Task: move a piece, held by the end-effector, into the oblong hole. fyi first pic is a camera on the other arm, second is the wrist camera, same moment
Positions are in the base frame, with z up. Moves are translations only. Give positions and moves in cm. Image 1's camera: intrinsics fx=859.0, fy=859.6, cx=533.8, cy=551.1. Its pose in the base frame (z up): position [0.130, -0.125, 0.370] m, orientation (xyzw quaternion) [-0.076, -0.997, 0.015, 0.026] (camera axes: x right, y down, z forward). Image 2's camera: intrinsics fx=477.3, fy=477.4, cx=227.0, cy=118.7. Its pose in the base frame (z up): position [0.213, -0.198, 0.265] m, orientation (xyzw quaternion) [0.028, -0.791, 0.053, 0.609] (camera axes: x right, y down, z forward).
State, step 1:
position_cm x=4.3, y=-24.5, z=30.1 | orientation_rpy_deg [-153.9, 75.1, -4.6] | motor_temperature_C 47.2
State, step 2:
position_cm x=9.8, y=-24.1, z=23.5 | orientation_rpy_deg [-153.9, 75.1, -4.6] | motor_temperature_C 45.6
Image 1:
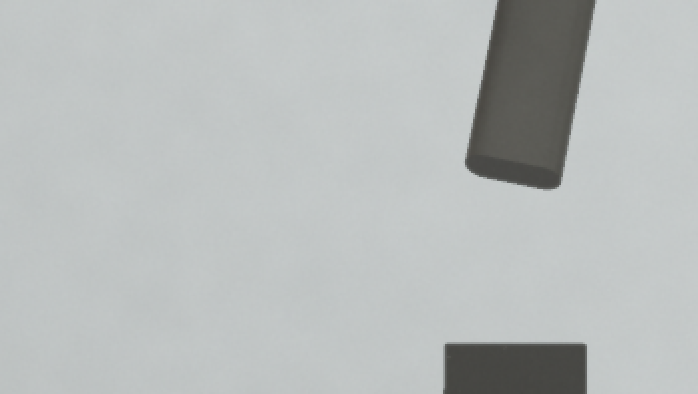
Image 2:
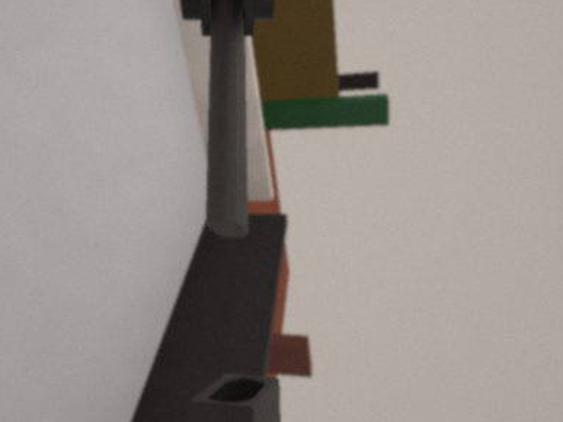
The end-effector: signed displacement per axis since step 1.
x=5.5, y=0.4, z=-6.6

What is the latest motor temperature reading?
45.6 C

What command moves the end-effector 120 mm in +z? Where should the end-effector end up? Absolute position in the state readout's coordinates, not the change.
x=9.8, y=-24.1, z=35.5
